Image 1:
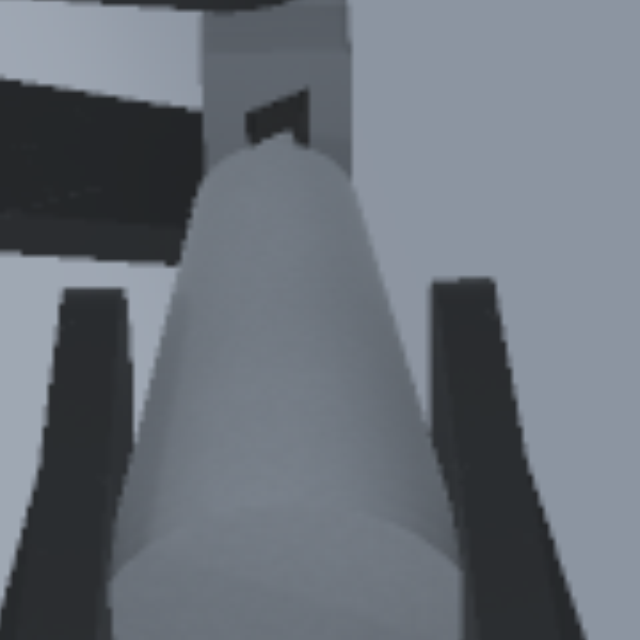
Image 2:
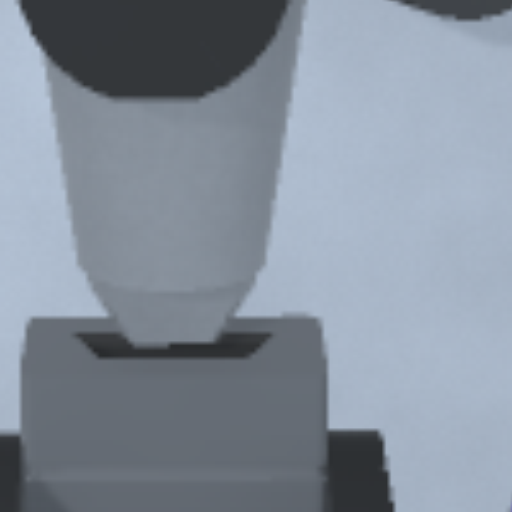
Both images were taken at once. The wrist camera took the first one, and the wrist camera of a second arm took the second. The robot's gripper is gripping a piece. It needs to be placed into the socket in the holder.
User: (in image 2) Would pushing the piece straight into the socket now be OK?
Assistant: Yes. It's lined up and straight, so slide it straight in.
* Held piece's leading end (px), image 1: (275, 169)
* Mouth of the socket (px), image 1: (278, 166)
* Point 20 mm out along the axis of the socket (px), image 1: (283, 330)
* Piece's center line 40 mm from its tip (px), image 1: (284, 531)
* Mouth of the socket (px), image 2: (174, 345)
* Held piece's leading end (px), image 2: (171, 339)
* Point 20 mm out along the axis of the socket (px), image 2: (172, 60)
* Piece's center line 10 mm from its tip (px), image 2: (171, 200)
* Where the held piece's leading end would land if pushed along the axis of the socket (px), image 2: (171, 346)
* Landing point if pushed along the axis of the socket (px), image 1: (275, 165)
